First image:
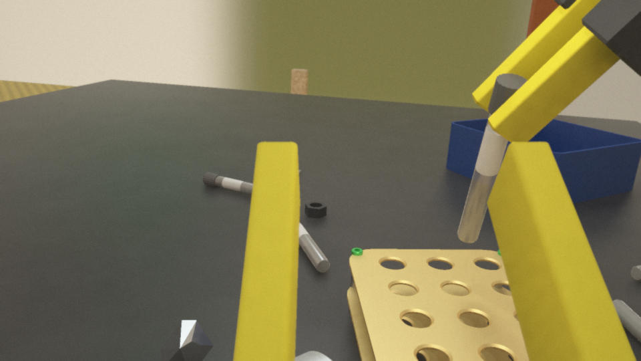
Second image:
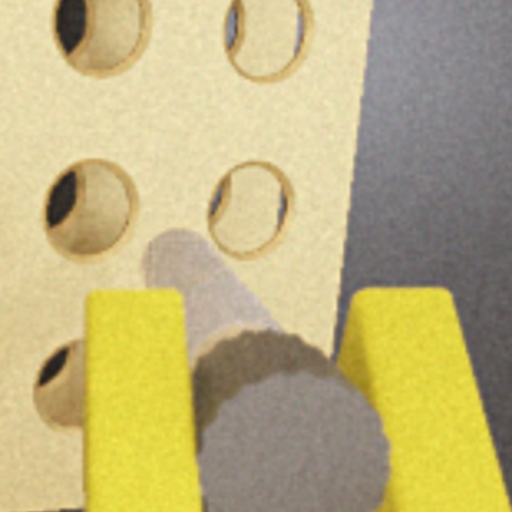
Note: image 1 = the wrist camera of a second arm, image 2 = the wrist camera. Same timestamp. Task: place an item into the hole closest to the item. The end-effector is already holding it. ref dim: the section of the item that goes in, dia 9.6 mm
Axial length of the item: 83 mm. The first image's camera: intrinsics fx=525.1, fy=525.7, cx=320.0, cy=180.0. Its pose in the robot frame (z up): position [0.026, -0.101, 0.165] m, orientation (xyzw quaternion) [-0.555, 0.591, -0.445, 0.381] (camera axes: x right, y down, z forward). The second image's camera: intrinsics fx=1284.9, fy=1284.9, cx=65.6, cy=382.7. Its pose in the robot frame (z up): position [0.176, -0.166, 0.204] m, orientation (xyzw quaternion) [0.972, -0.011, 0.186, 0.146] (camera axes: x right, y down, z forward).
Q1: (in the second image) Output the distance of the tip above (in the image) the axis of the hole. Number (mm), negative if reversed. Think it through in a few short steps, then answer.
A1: Tip at (178, 265), hole at (91, 212)
Gap along the axis ≈ 27.4 mm
Pushed straight in, it lands at (93, 227)
Its miss has a component of 13.2 px down in the image
Scale that way ≈ 7.09 px/mm
Offset = 13.2 / 7.09 = 1.9 mm
Final answer: -1.9
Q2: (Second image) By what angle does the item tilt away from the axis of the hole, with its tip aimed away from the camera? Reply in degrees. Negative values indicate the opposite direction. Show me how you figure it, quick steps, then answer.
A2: Tip at (178, 265)
50 mm back along its center line: (227, 351)
If it were straight, that would be at (427, 376)
The difference has a component of 166.9 px towards the camera
At about 9.33 px/mm, that's 166.9 / 9.33 = 17.9 mm
Its rear end leans asin(17.9 / 50) = 21° that way, so its tip points away from the camera
Final answer: 21
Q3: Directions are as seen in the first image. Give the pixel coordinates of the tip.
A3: (467, 236)
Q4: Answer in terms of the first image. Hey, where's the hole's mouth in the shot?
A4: (455, 287)
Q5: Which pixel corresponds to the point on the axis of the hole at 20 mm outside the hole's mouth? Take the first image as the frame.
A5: (461, 250)
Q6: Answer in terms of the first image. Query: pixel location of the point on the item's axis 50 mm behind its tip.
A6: (491, 152)
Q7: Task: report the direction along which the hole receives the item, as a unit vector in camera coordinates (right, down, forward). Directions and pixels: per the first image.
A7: [-0.04, 0.95, 0.31]
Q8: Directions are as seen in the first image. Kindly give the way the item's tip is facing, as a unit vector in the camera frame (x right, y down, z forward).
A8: [-0.02, 0.77, 0.64]
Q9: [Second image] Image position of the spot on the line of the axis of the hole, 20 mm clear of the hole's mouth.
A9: (151, 237)
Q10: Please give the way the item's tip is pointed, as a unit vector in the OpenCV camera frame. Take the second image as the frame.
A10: [0.00, -0.24, 0.97]
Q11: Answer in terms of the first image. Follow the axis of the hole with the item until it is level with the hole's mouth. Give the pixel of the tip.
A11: (459, 287)
